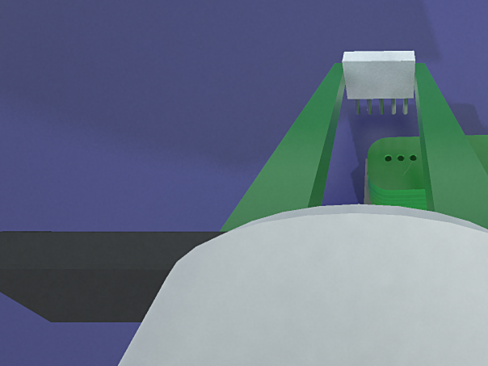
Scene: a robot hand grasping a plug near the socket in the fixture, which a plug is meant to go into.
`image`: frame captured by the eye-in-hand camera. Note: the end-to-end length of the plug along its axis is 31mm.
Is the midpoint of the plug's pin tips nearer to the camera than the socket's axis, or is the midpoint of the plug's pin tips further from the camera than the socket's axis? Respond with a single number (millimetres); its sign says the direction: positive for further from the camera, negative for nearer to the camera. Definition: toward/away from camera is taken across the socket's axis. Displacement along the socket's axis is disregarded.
15.8

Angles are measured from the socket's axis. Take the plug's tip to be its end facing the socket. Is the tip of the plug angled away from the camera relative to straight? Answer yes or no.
yes
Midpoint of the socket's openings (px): [413, 157]
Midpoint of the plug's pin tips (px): [381, 112]
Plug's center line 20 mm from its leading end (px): [379, 77]
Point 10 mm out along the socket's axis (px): [414, 141]
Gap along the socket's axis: 9.0 mm
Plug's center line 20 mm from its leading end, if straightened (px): [381, 76]
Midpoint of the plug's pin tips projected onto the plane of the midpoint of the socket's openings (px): [381, 127]
